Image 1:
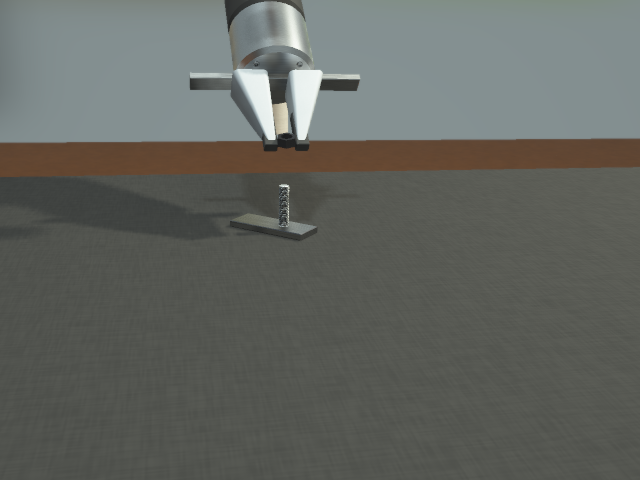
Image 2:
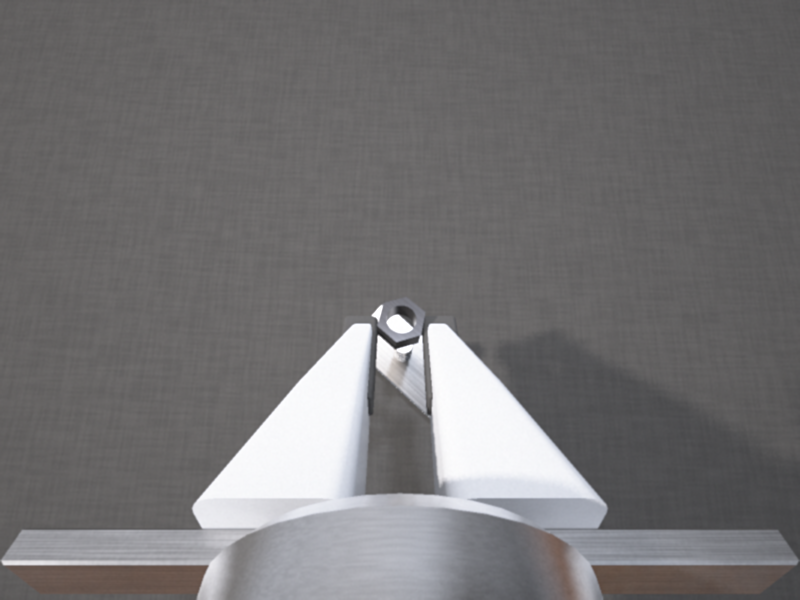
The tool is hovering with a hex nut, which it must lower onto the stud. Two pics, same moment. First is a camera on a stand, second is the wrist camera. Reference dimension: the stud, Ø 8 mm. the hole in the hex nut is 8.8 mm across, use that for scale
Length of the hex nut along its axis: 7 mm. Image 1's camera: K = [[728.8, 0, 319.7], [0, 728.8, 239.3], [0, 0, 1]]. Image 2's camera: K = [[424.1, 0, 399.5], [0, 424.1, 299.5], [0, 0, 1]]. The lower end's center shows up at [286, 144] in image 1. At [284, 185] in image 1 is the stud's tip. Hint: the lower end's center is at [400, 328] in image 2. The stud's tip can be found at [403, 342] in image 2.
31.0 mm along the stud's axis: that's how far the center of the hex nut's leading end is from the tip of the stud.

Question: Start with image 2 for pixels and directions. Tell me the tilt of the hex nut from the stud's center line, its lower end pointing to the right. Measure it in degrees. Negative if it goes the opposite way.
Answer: -4
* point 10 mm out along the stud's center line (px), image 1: [284, 172]
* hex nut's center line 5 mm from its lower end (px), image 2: [401, 321]

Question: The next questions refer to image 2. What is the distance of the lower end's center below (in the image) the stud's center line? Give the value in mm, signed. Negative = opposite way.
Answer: 0.1

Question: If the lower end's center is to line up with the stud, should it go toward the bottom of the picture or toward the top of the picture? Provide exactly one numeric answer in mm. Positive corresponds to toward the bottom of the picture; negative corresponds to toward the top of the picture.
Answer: -0.1
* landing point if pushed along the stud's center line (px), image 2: [400, 342]
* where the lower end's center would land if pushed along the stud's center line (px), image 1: [285, 185]

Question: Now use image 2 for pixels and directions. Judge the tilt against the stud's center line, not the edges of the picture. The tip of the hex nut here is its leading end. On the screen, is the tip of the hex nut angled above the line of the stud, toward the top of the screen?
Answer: No

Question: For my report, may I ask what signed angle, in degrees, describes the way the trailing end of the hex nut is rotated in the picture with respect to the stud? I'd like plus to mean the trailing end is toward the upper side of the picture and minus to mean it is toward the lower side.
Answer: +13°
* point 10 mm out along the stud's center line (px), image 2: [403, 338]

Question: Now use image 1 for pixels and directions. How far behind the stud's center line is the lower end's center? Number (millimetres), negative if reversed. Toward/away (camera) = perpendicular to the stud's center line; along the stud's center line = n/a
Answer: 0.3

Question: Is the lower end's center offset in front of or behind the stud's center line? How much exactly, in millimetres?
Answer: behind, 0.3 mm
